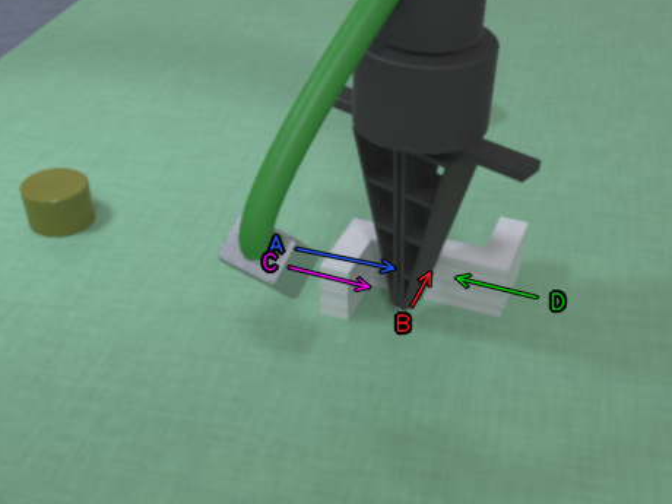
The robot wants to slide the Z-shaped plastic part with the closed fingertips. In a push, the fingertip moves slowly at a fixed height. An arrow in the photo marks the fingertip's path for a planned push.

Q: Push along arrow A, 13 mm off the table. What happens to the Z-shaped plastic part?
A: It slides along with almost no turn.
